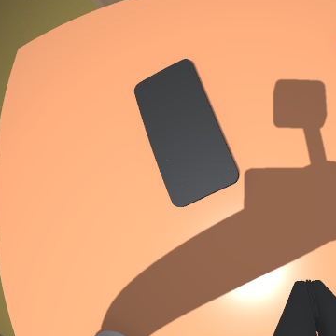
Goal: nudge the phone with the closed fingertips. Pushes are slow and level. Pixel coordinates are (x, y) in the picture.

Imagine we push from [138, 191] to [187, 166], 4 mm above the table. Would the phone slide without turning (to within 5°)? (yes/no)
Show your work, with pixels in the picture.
In the picture, it goes mostly right.
The center of mass is at [181, 128].
The push's line passes below the center of mass.
Pushing right, below the center of mass, turns it counterclockwise.
Answer: no
